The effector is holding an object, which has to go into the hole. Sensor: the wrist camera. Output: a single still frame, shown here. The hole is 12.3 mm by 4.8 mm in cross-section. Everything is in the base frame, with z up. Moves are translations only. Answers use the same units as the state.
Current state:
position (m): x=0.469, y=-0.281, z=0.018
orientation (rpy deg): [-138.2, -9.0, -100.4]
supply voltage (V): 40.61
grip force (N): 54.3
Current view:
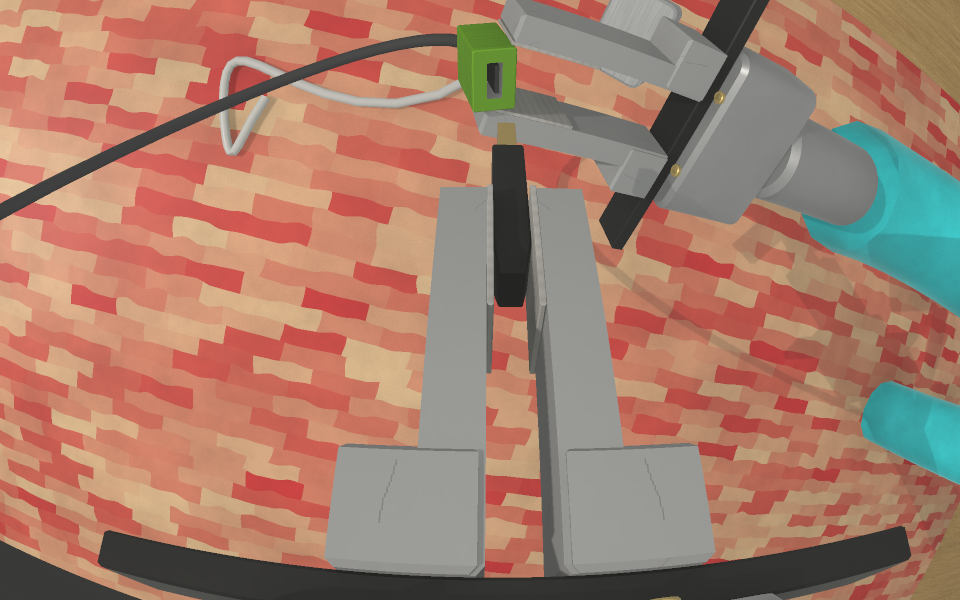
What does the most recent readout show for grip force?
54.3 N
